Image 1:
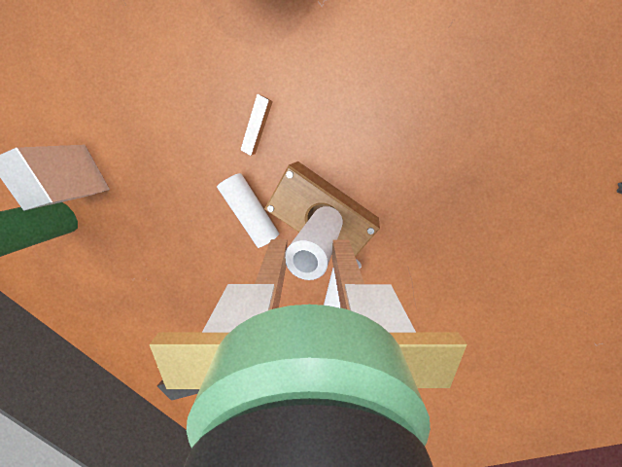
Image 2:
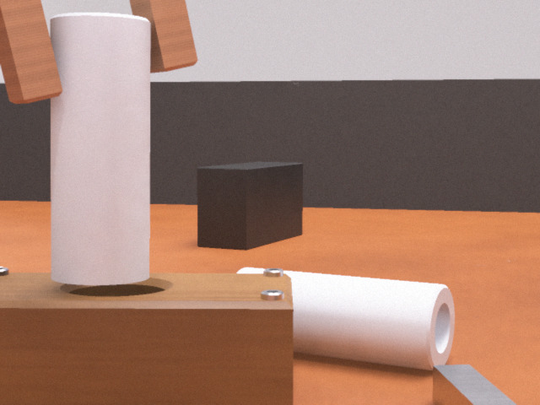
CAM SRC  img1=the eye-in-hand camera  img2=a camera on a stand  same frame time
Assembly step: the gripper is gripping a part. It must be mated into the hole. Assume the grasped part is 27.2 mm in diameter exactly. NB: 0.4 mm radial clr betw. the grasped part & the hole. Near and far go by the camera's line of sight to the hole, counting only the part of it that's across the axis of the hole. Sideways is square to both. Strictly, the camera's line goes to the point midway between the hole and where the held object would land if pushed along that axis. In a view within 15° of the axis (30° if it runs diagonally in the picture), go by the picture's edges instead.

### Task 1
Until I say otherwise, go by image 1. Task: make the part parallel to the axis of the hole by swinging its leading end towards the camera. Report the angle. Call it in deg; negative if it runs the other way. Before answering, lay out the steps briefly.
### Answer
If it were straight, the part would be seen about 22° from end-on
It's seen about 23° from end-on
Its tail end leans 23 - 22 = 1° further from the camera, so its leading end points nearer to the camera
Final answer: -1
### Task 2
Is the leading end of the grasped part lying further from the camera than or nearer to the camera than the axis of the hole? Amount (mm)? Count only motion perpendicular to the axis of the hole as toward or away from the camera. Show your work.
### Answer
Image 1: leading end at [327, 221], hole at [322, 220]
Image 2: leading end at [100, 277], hole at [117, 285]
Let g be the gap along the axis, d the offset away from image 1's camera, and s the offset to the right in image 1
s ≈ 4.5 mm
In image 1 it looks -1.1 mm out along the axis: 0.37 g + 0.93 d - 0.03 s = -1.1
In image 2 it looks 2.5 mm out along the axis: 0.98 g + 0.18 d + 0.01 s = 2.5
Solving: g = 2.9 mm, d = -2.2 mm
Final answer: 2.2 mm nearer
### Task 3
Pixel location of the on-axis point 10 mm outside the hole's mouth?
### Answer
[319, 224]
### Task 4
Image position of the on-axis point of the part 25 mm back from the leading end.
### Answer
[321, 232]
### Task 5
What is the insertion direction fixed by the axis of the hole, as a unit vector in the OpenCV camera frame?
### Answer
[0.22, -0.41, 0.89]
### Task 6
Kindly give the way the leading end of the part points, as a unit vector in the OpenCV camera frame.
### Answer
[0.24, -0.41, 0.88]
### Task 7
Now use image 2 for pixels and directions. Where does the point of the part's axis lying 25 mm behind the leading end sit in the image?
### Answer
[100, 188]
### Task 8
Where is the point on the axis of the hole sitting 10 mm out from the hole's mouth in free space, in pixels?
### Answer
[116, 251]
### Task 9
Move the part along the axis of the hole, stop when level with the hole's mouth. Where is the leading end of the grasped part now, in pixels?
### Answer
[100, 287]
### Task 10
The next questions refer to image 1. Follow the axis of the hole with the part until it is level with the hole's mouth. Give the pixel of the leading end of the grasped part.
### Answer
[327, 220]
